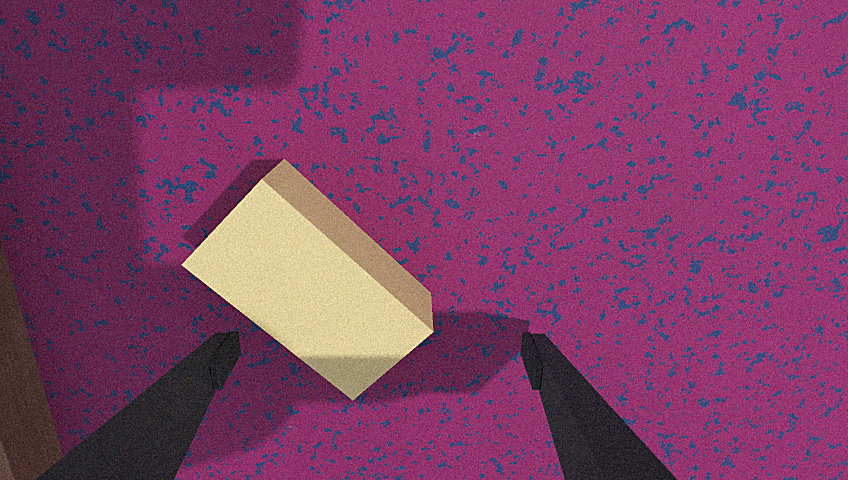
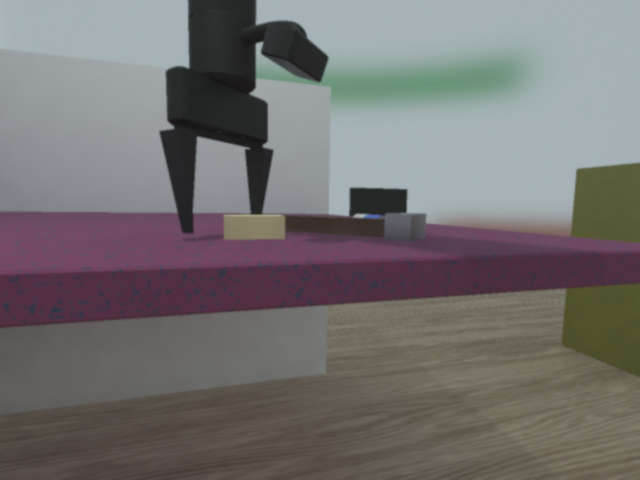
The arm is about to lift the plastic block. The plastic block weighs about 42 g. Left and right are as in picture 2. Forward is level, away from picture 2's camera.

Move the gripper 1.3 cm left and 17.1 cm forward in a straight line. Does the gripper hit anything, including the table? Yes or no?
Yes
